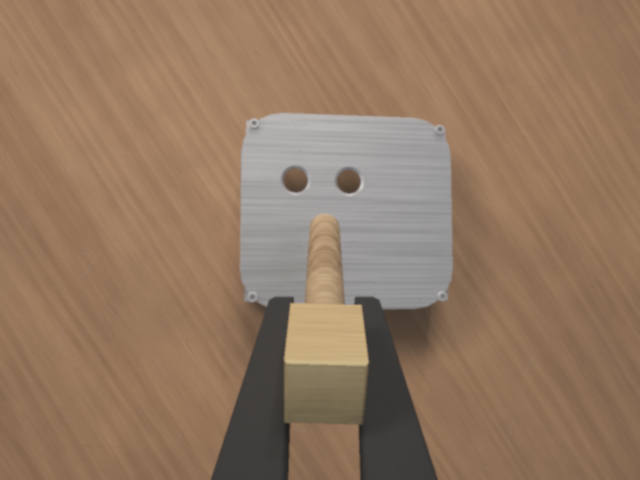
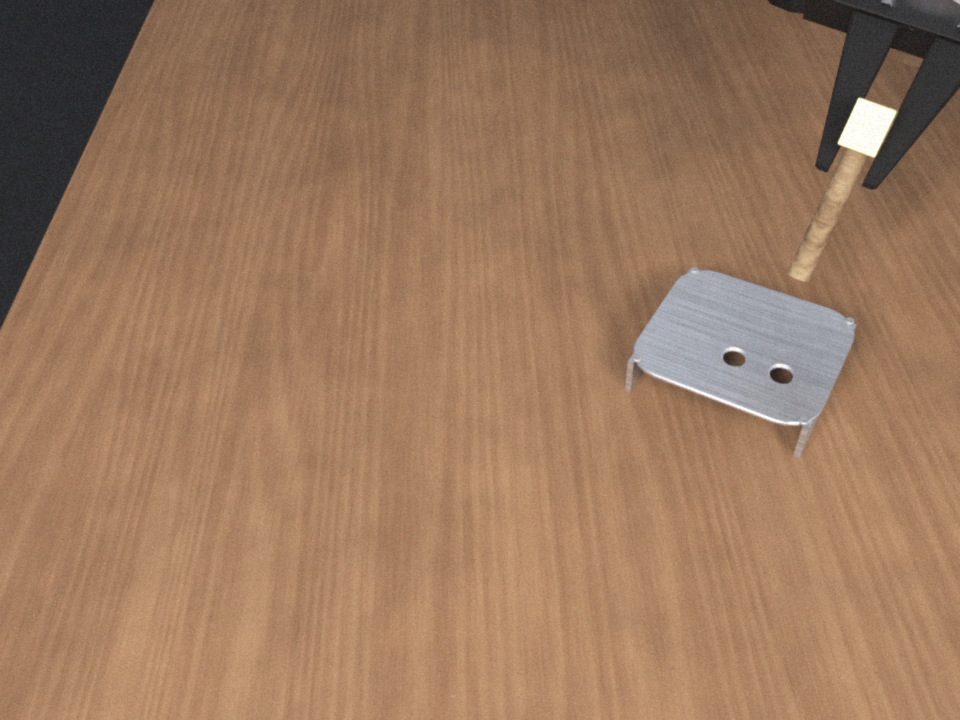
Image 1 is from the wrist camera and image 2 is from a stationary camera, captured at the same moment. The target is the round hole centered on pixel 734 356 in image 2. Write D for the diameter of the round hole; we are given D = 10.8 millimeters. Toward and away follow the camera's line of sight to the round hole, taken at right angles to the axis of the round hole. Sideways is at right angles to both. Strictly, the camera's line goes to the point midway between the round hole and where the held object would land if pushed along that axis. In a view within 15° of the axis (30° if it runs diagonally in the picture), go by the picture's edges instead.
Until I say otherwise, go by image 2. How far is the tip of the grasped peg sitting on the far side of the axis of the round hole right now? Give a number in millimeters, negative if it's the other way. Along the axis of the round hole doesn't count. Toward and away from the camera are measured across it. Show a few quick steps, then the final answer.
Image 2: tip at (797, 277), round hole at (734, 356)
Image 1: tip at (324, 227), round hole at (349, 181)
Let g be the gap along the axis, d the offset away from image 2's camera, and s the offset to the right in image 2
s ≈ 19.5 mm
In image 2 it looks 42.2 mm out along the axis: 0.71 g + 0.7 d - 0.02 s = 42.2
In image 1 it looks -17.7 mm out along the axis: 0.25 g - 0.6 d - 0.76 s = -17.7
Solving: g = 39.2 mm, d = 21.1 mm
So: 21.1
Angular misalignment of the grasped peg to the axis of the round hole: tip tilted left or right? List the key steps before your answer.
Tip at (797, 277)
50 mm back along its center line: (845, 175)
If it were straight, that would be at (821, 188)
The difference has a component of 22.4 px right
At about 2.41 px/mm, that's 22.4 / 2.41 = 9.3 mm
Its upper end leans asin(9.3 / 50) = 11° that way, so its tip points left
So: left
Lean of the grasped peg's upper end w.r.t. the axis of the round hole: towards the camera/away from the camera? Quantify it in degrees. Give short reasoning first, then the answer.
If it were straight, the grasped peg would be seen about 50° from end-on
It's seen about 79° from end-on
Its upper end leans 79 - 50 = 29° away from the camera, so its tip points towards the camera
So: away, 29°
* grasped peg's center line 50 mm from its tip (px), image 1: (324, 305)
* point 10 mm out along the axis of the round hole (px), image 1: (353, 176)
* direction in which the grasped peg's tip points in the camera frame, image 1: [0.01, -0.43, 0.90]
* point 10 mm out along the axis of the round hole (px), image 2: (737, 342)
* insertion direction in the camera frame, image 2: [0.04, 0.70, 0.71]
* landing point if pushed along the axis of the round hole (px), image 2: (781, 336)
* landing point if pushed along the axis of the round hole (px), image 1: (313, 236)
